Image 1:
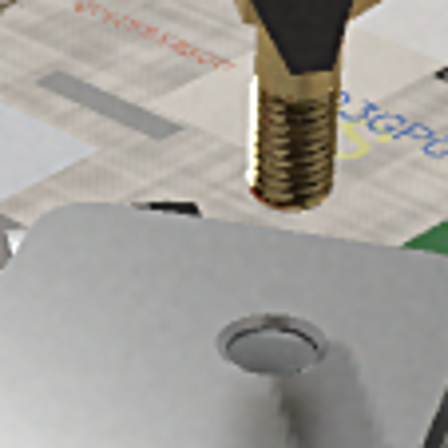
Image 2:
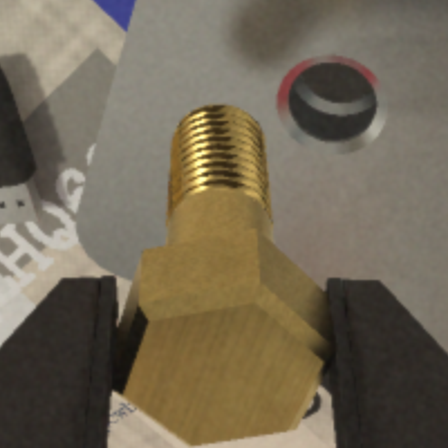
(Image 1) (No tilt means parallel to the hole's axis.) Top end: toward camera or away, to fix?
away
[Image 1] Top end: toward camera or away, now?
toward
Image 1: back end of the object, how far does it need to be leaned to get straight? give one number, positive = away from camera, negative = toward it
+11.4°
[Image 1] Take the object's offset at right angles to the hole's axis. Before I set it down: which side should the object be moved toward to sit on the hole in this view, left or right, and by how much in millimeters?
Left, 1 millimeter
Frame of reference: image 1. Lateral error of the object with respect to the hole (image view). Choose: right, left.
Right
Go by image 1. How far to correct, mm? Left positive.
1 mm
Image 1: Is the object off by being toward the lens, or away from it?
Away from the lens, 17 mm.
